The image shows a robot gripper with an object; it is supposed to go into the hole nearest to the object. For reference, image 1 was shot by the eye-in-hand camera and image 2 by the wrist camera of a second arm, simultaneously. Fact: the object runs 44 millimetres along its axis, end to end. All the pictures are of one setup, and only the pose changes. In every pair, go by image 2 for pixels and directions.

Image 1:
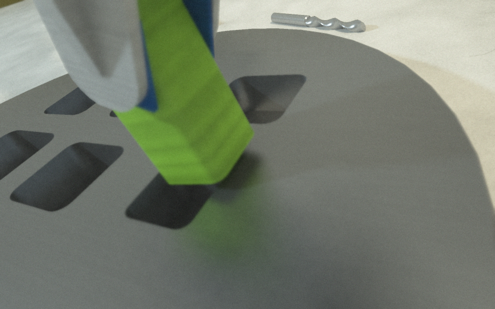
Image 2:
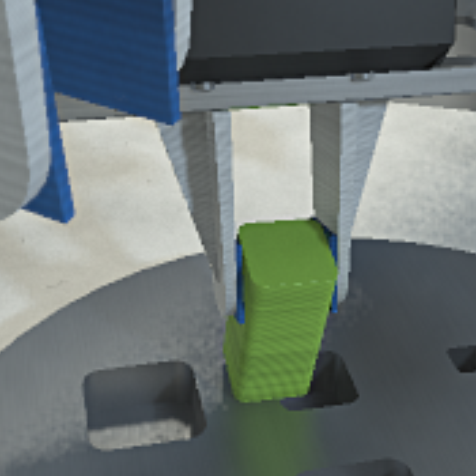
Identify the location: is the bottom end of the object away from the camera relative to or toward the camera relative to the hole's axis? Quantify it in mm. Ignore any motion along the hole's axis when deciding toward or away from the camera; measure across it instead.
0.7 mm away
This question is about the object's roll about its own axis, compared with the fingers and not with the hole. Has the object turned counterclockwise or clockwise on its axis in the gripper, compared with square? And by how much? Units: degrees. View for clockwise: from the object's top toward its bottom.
0.2° clockwise
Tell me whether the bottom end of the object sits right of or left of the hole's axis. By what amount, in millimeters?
12.6 mm left
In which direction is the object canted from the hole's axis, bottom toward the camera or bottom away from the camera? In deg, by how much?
9.8° away

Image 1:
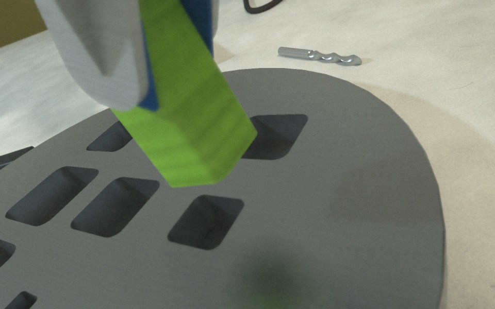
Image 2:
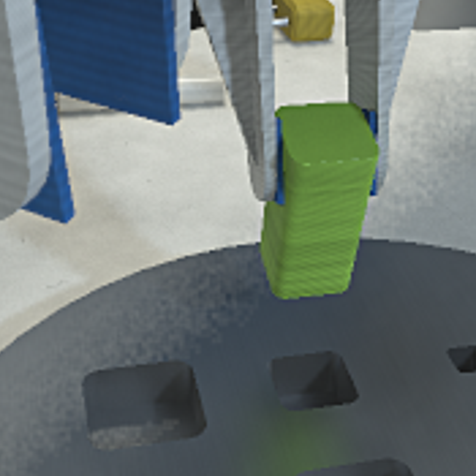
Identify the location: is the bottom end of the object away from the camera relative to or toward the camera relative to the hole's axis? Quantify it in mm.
14.6 mm away
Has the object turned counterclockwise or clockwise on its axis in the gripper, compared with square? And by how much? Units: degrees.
0.0°
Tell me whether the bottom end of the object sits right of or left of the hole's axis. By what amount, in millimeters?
4.9 mm left
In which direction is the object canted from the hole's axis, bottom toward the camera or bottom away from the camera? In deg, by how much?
10.9° away

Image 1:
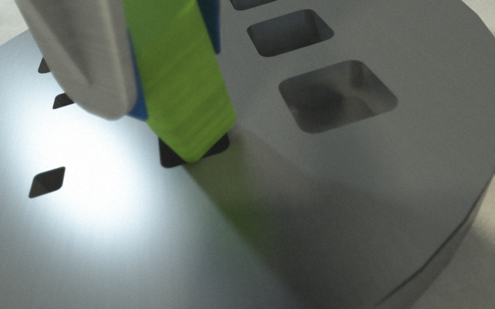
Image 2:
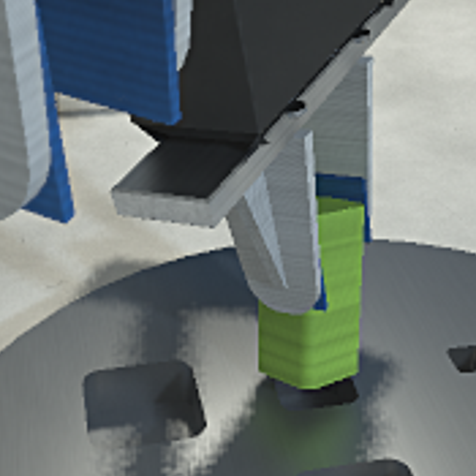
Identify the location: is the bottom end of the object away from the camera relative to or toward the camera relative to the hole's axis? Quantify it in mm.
1.5 mm toward
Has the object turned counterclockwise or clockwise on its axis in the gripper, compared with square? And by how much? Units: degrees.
18.6° clockwise
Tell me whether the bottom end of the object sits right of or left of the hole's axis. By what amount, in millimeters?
1.6 mm left
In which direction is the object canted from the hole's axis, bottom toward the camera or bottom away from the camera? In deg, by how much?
20.2° toward

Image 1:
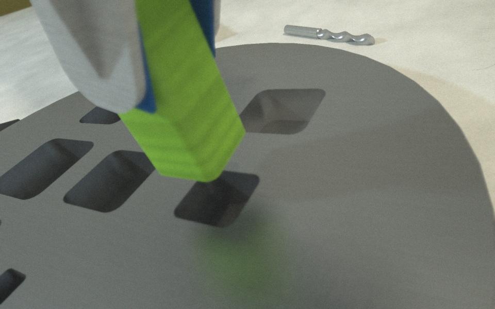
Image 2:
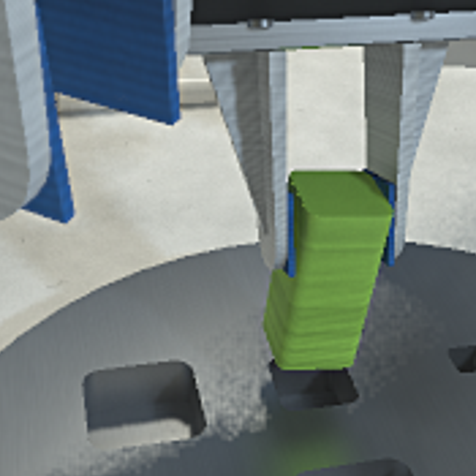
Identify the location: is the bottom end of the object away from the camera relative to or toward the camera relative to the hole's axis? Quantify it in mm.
1.9 mm toward
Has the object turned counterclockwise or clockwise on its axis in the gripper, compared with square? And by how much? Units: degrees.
0.0°
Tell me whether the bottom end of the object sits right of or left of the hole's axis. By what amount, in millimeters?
2.2 mm left
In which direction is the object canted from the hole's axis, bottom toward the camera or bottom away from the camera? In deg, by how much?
2.0° toward

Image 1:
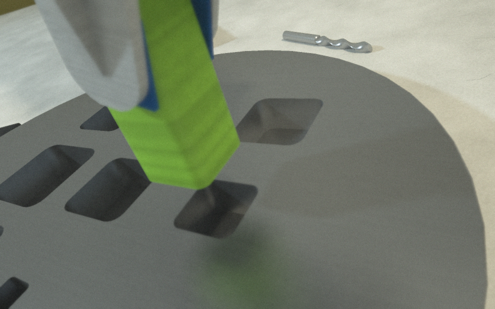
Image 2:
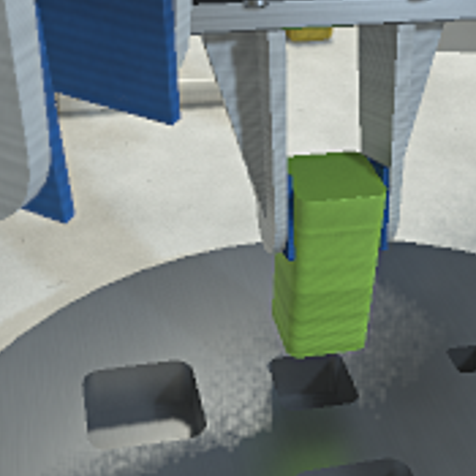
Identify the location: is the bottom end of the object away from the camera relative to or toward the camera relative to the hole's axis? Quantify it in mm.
0.0 mm
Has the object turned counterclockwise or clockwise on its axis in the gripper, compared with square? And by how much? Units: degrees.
0.0°
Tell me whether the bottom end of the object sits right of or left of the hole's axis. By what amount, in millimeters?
0.0 mm
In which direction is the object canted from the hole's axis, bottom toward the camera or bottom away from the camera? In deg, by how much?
0.0°
